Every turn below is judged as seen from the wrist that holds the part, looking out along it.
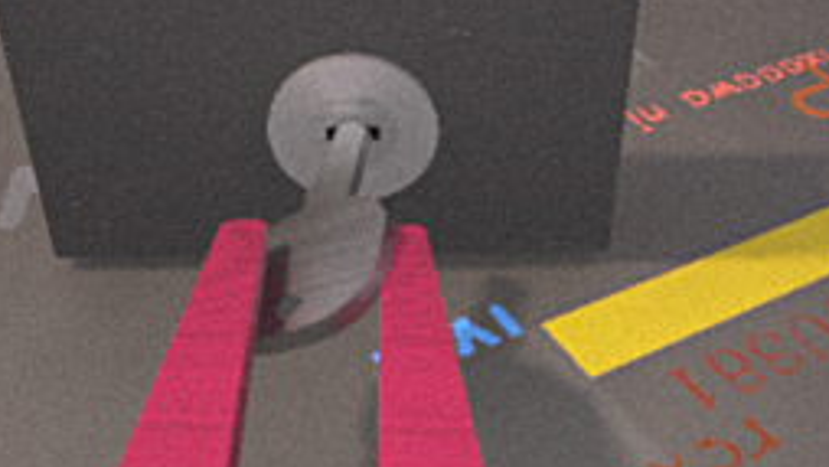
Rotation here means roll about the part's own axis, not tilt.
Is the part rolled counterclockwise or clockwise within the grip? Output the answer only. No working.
Counterclockwise
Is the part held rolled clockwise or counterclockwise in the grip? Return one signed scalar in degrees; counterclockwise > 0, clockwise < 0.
+31
